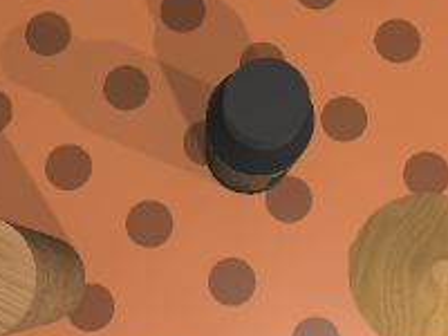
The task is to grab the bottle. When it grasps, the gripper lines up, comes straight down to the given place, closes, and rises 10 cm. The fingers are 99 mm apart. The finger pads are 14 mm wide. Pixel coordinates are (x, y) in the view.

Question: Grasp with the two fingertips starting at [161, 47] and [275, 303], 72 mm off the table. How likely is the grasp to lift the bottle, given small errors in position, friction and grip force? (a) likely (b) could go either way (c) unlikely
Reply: c
